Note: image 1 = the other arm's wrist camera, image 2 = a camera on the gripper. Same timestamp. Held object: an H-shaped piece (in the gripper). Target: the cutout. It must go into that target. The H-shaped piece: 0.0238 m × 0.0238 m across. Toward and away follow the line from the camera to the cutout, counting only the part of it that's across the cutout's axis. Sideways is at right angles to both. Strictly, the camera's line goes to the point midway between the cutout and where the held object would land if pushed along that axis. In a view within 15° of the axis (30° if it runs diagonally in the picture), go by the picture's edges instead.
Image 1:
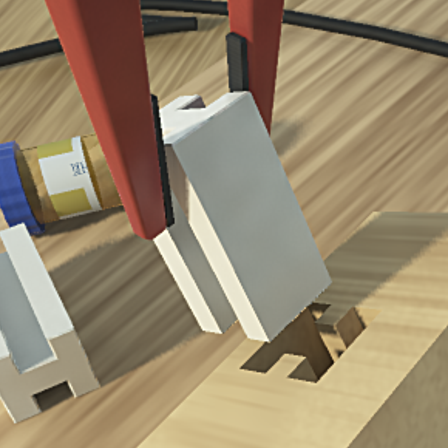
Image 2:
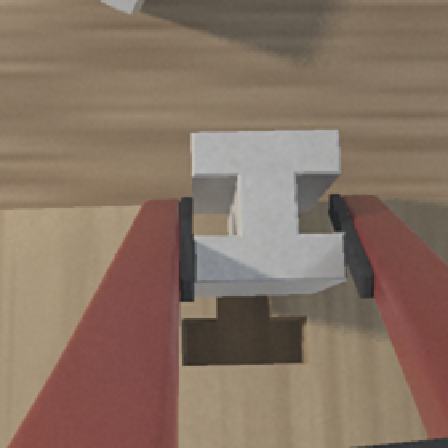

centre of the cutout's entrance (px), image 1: (310, 339)
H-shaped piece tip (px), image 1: (267, 307)
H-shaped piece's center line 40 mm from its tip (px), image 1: (196, 160)
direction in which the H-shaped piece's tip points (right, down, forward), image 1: [0.31, 0.78, 0.55]
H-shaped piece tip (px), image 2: (251, 236)
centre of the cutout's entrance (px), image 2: (243, 299)
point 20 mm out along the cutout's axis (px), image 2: (244, 293)
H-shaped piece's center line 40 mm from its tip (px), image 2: (263, 212)
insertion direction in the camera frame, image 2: [0.02, 0.29, 0.96]
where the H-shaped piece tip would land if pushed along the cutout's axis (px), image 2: (250, 240)
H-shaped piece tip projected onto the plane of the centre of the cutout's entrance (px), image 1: (279, 329)
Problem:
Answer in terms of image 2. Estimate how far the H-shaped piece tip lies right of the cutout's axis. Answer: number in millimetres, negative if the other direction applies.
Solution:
1.6
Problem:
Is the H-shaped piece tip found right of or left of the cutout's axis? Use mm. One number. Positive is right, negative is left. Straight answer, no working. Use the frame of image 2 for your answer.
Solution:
1.6
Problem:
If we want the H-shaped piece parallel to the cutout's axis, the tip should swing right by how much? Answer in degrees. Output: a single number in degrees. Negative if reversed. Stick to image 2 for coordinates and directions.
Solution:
2
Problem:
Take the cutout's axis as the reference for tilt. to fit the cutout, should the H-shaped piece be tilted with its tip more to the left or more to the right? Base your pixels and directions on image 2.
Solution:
right
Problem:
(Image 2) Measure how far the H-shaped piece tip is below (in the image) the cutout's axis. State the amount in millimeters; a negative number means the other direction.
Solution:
-12.4
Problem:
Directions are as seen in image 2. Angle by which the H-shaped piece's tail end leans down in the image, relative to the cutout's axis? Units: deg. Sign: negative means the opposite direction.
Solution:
1
